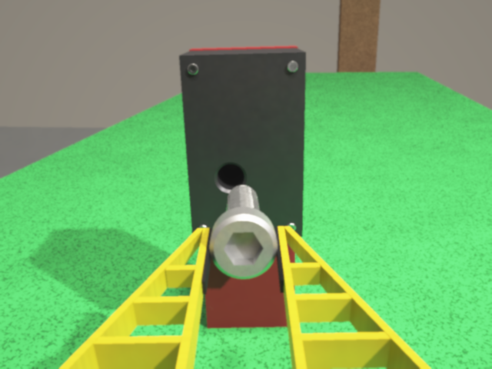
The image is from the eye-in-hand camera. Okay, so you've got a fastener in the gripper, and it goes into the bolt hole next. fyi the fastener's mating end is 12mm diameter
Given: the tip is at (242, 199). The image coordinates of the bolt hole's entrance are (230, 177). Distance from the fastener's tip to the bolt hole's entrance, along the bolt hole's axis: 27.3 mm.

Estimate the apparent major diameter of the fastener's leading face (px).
29
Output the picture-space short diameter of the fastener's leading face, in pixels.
28
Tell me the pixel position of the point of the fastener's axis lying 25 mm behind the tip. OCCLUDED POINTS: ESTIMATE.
(242, 217)
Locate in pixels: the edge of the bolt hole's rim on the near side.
(231, 164)
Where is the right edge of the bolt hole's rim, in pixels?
(244, 179)
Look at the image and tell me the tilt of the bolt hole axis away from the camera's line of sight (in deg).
18.9
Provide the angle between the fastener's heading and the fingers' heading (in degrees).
12.9
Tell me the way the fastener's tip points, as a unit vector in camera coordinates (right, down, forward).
[-0.01, -0.21, 0.98]
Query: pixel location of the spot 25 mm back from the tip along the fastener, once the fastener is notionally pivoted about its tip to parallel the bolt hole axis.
(241, 226)
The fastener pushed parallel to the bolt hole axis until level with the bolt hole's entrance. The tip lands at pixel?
(243, 177)
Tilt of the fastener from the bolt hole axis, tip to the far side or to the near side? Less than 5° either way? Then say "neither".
far side
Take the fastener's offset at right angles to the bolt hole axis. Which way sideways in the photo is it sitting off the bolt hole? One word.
right
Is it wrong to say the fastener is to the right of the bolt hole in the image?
No
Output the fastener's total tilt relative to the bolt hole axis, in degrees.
7.6
